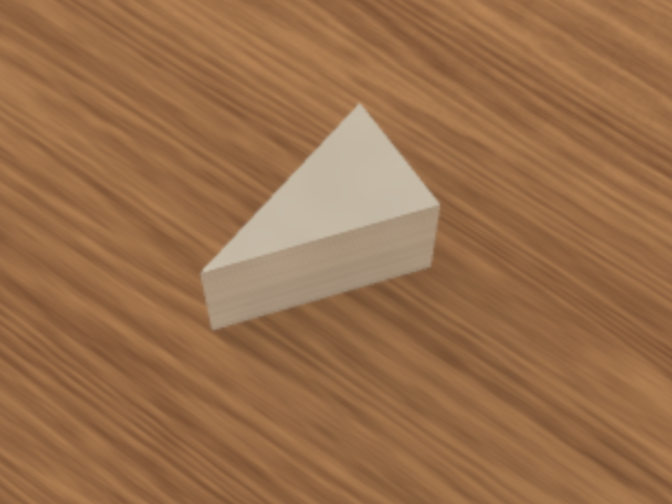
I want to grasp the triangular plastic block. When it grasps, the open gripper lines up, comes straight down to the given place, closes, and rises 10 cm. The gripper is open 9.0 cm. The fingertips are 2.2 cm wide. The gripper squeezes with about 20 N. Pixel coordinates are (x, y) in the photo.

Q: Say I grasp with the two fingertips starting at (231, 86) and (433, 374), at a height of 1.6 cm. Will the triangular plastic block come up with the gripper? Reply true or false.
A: true
